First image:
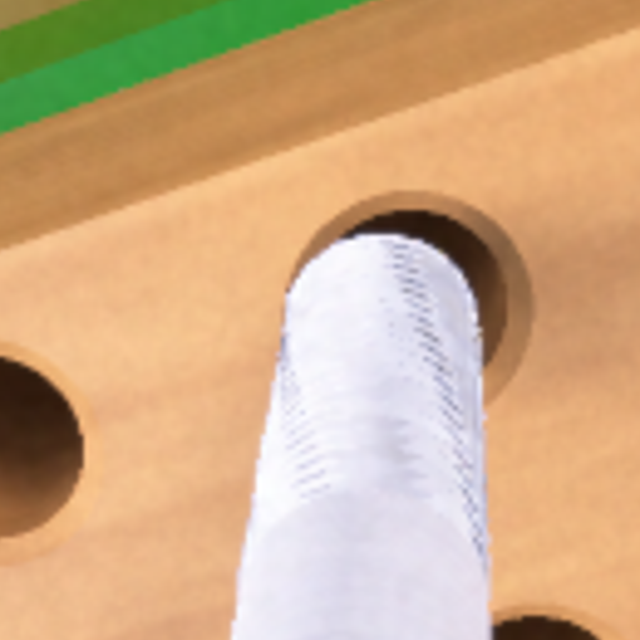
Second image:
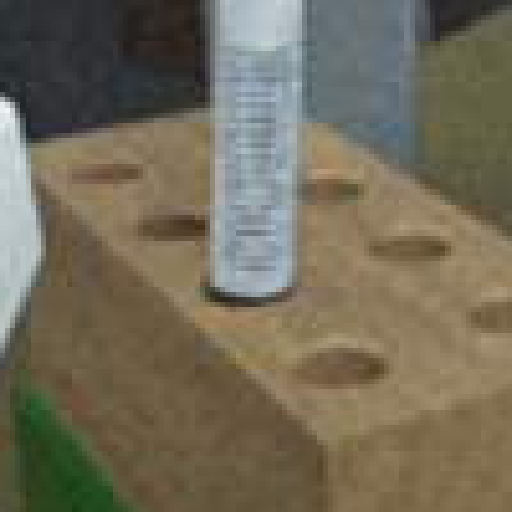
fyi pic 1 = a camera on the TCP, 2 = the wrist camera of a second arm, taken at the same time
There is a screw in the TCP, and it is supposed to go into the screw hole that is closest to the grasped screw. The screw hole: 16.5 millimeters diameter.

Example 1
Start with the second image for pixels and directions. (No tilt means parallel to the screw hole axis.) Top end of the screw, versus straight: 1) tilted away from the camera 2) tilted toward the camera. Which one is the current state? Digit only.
2
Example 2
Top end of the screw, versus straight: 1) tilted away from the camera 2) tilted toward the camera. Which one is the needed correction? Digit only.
1
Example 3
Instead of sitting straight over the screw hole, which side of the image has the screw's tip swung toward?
Left
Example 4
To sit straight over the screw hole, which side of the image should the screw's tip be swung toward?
Right
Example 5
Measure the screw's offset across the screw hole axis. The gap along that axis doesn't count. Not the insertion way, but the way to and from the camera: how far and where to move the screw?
2.2 mm farther from the camera
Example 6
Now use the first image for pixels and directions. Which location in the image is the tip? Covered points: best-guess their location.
(381, 325)
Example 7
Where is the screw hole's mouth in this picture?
(408, 315)
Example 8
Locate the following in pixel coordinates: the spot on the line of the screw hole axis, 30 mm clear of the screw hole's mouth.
(420, 426)
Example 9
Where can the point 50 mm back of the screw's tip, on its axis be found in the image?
(363, 598)
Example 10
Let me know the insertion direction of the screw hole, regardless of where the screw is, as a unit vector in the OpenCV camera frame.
[0.06, -0.46, 0.89]
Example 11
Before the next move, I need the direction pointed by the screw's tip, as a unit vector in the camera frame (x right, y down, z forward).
[0.10, -0.53, 0.84]
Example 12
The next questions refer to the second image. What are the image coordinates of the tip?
(250, 279)
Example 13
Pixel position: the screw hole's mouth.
(248, 284)
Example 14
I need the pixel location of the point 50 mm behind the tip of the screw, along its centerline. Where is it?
(259, 38)
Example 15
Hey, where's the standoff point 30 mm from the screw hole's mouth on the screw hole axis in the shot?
(240, 143)
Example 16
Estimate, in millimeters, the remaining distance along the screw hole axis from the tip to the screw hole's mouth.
2.2 mm
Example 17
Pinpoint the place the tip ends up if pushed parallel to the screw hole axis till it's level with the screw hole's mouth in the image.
(251, 289)
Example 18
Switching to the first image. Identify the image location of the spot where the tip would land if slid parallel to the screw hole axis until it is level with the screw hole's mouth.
(380, 318)
